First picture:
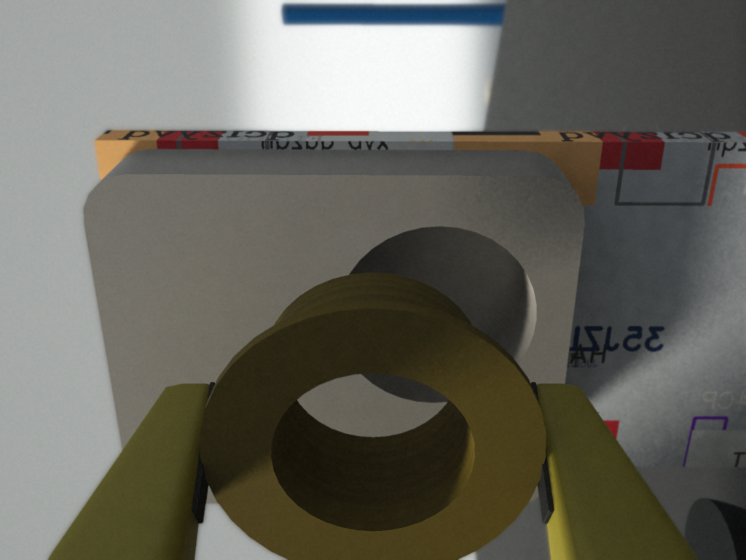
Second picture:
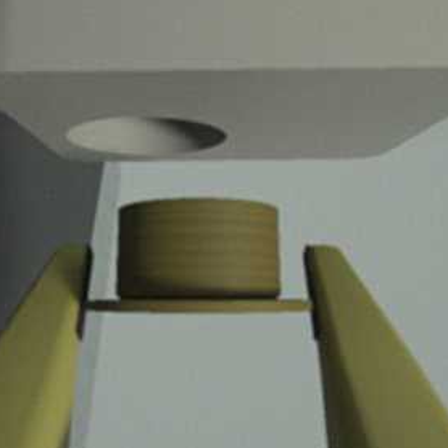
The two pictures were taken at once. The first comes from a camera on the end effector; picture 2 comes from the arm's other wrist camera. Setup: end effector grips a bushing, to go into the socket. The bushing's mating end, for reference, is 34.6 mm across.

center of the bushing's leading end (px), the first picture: [372, 368]
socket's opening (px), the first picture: [436, 319]
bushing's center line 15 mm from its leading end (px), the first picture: [372, 430]
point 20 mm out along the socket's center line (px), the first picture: [444, 380]
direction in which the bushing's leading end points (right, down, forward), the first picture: [0.00, -0.48, 0.88]
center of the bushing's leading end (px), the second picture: [198, 211]
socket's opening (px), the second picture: [147, 138]
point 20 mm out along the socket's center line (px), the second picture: [147, 228]
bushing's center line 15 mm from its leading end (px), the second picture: [198, 281]
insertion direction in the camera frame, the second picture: [-0.01, -0.99, 0.17]
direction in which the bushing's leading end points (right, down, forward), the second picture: [0.00, -0.98, 0.22]
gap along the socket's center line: 16 mm
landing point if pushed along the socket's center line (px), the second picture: [197, 137]
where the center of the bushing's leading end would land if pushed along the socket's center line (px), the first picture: [374, 319]
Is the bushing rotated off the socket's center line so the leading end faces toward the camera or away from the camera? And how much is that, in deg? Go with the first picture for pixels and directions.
3 deg toward
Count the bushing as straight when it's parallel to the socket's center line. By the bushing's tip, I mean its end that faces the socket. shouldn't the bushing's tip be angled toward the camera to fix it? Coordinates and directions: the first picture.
no
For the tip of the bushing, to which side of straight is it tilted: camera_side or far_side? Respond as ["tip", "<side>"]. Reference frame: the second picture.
["tip", "far_side"]
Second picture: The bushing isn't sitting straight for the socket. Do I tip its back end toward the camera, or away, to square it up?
Away
